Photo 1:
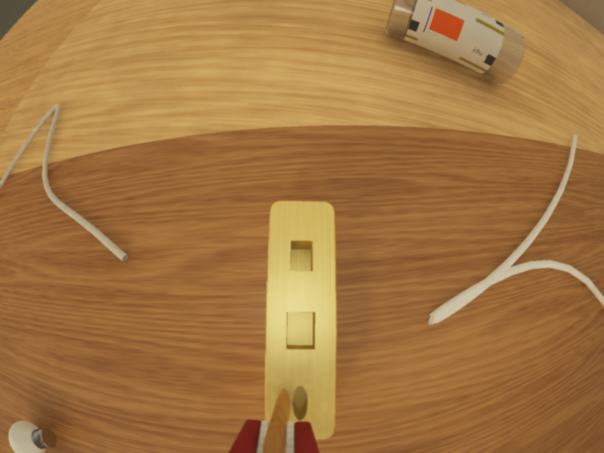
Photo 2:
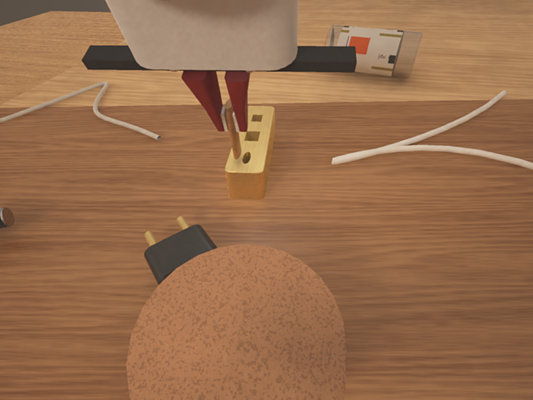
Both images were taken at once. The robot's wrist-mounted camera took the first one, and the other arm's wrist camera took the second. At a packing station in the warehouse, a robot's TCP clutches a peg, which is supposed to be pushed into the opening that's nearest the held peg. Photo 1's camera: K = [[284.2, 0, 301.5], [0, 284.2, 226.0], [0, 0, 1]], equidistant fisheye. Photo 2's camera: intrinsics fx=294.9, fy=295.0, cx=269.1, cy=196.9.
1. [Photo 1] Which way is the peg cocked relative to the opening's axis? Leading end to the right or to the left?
Right

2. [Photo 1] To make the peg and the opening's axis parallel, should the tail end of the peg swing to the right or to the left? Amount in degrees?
2° right
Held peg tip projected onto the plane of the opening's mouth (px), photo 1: [283, 403]
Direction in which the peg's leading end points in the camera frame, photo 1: [0.01, 0.28, 0.96]
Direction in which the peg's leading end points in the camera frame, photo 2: [0.06, 0.72, 0.69]
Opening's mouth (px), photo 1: [300, 403]
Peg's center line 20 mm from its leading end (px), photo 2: [233, 125]
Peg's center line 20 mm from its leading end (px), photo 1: [278, 429]
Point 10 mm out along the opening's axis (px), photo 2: [245, 144]

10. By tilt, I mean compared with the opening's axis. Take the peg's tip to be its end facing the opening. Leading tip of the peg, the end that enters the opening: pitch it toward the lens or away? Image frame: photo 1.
Away

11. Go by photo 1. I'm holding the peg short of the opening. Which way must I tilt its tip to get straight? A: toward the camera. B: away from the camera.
B
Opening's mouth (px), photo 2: [246, 157]
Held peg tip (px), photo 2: [237, 153]

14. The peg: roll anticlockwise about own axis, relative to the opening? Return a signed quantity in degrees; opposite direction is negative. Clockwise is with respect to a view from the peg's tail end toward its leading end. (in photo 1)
0
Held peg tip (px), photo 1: [283, 405]
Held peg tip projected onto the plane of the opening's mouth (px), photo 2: [238, 157]

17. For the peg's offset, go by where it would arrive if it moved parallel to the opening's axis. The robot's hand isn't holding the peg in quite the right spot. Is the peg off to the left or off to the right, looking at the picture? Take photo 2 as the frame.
It's off to the left.

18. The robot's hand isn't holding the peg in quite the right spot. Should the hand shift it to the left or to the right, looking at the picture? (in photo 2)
It should shift it to the right.
